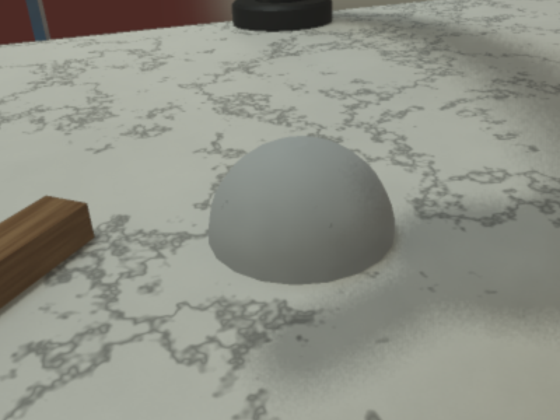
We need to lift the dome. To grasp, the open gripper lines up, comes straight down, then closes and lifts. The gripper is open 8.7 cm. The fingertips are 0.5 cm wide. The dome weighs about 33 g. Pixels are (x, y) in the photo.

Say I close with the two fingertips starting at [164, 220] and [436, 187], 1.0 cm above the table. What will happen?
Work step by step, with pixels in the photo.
Way in: clear.
The fingers overlap it by 2.0 cm from their tips.
Width at the pads: 5.5 cm
Once gripped, the pads press on it about 20° from head-on.
Weight: about 33 g
Center of mass: [300, 198], 0.2 cm horizontally from the middle of where it's gripped
The pads can hold that.
Answer: It's held firmly, and lifts cleanly.
